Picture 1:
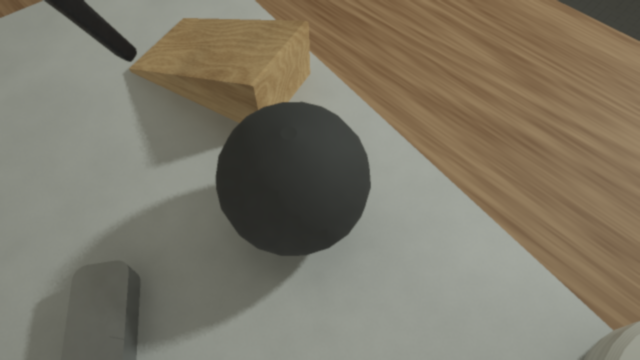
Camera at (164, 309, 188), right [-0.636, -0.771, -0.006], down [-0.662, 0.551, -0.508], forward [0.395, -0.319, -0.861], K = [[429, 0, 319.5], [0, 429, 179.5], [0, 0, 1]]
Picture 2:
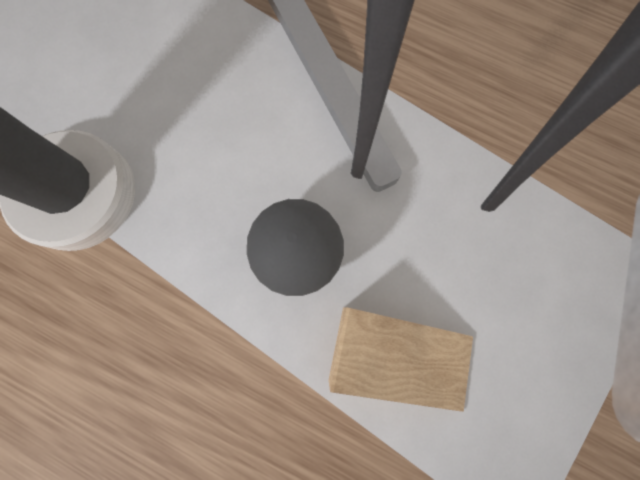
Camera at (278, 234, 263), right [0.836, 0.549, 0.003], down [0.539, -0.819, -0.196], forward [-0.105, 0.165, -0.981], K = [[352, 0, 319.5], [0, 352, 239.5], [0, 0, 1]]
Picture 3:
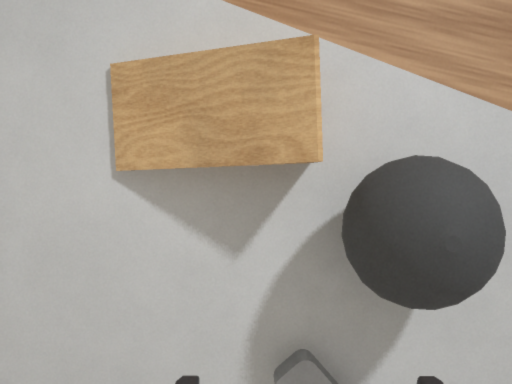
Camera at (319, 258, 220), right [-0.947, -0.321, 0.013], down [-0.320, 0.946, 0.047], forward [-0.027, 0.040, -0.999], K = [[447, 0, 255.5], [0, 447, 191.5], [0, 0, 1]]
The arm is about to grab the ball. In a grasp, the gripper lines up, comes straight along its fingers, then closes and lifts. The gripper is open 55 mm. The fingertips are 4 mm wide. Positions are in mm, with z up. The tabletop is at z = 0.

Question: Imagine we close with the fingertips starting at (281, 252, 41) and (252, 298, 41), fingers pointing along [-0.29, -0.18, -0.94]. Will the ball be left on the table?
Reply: Yes.
